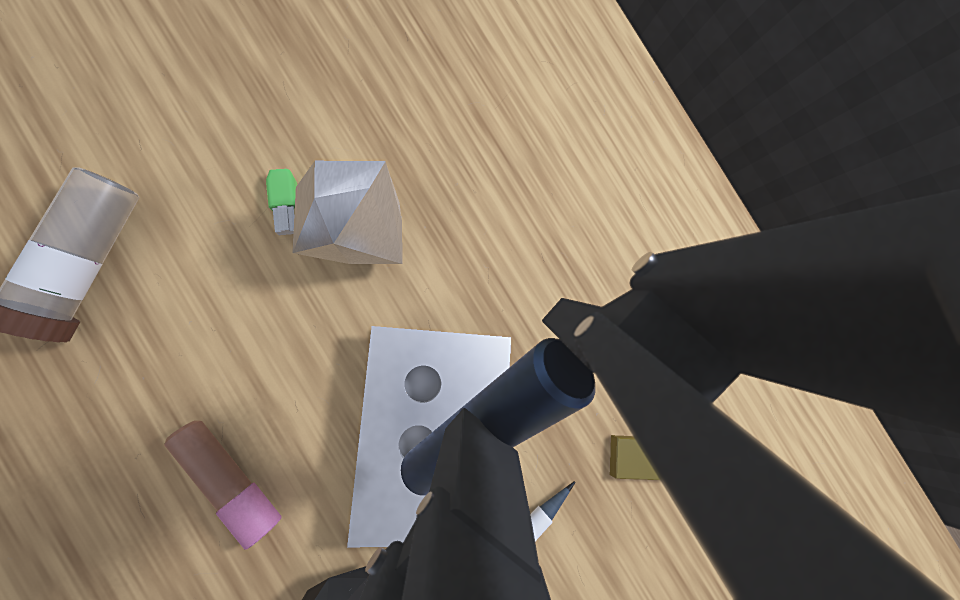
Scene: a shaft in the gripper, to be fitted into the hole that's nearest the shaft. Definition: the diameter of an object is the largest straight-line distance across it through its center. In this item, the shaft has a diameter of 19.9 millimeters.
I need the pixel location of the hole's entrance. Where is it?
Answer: [417, 444]
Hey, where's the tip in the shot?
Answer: [421, 471]
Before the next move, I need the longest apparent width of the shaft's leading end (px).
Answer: 40 px
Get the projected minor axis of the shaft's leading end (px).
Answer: 35 px
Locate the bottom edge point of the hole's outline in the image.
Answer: [417, 464]
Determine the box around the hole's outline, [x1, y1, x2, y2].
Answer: [398, 425, 436, 464]
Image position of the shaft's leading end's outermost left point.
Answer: [403, 470]
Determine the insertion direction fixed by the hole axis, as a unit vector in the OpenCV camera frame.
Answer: [-0.18, 0.13, 0.98]
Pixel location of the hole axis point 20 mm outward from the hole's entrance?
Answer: [418, 453]
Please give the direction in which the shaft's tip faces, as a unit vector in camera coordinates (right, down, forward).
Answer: [-0.47, 0.56, 0.69]
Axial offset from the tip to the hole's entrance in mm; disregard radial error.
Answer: Unclear from nearly end-on: roughly 39 to 63 mm. A look from the side would help.
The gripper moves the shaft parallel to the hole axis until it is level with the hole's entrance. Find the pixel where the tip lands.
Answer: [418, 448]
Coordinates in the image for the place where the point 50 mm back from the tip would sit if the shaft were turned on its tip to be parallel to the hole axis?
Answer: [426, 518]
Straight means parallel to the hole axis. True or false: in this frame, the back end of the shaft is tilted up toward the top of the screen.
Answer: True
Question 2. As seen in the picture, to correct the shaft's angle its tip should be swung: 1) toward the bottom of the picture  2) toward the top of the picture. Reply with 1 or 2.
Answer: 2
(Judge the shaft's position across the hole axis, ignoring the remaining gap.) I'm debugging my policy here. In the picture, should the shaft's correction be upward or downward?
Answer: Upward
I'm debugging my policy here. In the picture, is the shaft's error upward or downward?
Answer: Downward
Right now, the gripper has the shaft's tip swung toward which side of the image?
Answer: Left
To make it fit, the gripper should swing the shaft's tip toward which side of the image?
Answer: Right
